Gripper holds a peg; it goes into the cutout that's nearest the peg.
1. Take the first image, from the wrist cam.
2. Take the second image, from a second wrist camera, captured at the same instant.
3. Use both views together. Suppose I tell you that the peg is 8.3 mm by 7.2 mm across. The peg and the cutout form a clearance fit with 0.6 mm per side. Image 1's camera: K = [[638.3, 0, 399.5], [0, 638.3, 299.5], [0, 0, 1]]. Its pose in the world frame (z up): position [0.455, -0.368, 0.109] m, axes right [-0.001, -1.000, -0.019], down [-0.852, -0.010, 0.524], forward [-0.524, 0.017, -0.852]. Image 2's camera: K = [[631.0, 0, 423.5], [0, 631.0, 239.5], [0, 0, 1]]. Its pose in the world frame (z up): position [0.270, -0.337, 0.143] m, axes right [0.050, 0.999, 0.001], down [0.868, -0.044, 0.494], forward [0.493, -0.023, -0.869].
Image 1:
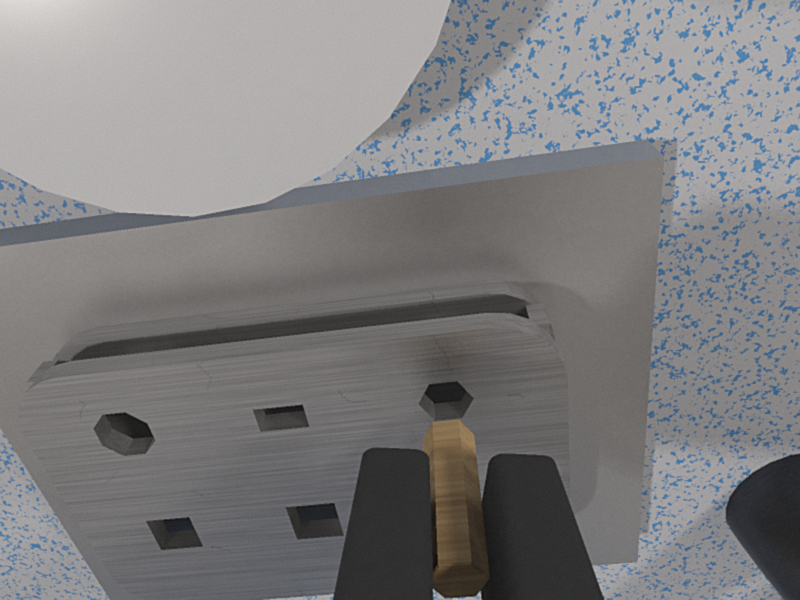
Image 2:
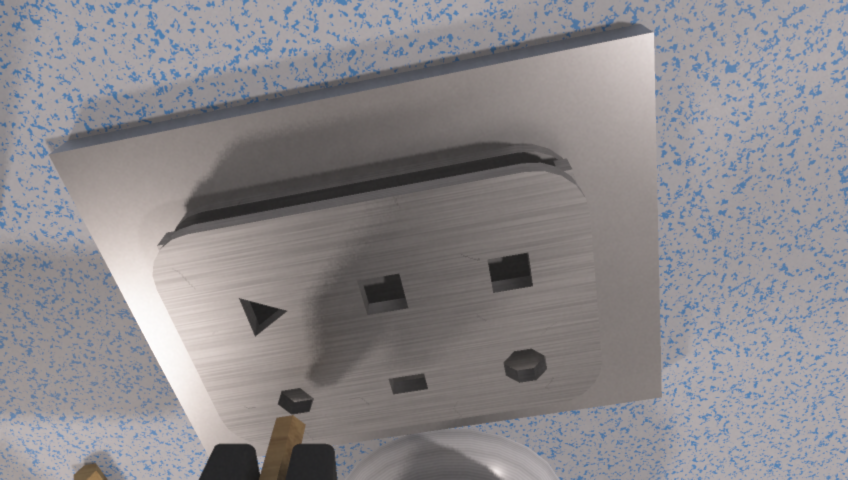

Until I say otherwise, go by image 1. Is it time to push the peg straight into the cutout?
Yes. It's lined up and straight, so slide it straight in.
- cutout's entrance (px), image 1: (445, 401)
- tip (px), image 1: (448, 436)
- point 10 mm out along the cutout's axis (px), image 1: (448, 442)
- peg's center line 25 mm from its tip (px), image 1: (457, 576)
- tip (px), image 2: (289, 426)
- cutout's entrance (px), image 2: (295, 401)
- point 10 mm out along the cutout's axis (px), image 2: (288, 431)
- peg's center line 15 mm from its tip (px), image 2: (276, 476)
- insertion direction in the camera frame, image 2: [0.00, -0.49, 0.87]
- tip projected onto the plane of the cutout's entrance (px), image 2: (295, 401)
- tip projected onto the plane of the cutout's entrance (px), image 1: (446, 401)
